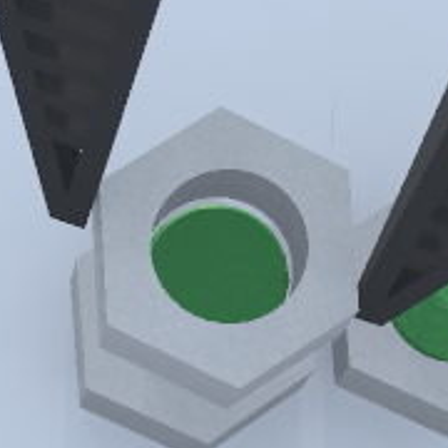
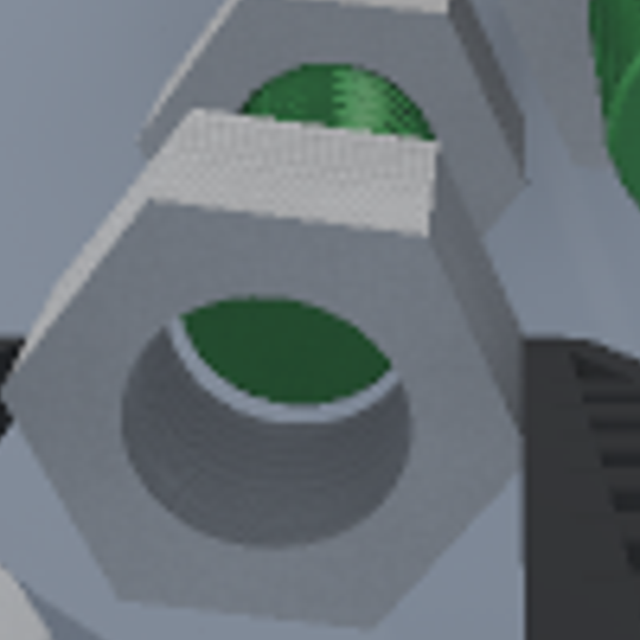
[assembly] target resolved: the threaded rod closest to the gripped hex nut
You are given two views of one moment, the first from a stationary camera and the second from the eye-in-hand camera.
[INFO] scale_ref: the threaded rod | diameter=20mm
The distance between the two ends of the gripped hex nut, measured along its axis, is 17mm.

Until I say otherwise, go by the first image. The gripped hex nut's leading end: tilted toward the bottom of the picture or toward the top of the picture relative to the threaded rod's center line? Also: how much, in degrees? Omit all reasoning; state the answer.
0°

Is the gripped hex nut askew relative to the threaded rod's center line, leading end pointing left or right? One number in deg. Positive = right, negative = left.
0
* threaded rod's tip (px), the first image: (216, 274)
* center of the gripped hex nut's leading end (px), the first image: (217, 271)
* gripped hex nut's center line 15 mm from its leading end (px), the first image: (228, 249)
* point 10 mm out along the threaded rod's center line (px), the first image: (223, 259)
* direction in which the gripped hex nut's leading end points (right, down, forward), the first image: [-0.24, 0.27, 0.93]
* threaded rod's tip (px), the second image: (297, 303)
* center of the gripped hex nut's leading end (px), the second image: (294, 312)
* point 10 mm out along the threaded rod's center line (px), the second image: (281, 366)
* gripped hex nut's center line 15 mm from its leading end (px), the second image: (270, 411)
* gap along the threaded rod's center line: 1.4 mm
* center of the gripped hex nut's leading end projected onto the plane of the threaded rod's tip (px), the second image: (297, 303)
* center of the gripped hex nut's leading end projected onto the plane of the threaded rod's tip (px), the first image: (216, 273)
